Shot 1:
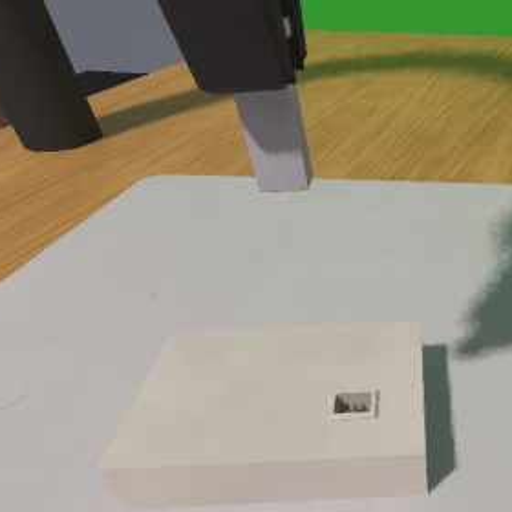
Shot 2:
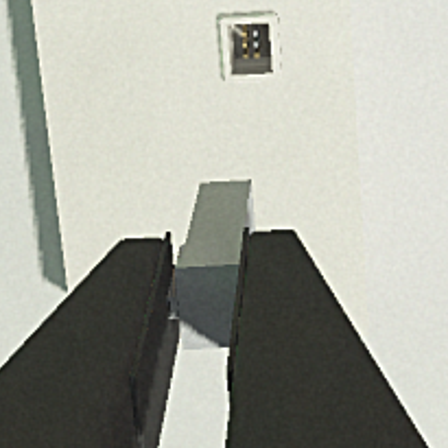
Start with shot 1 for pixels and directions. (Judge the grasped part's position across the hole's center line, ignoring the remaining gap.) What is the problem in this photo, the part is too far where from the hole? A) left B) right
A
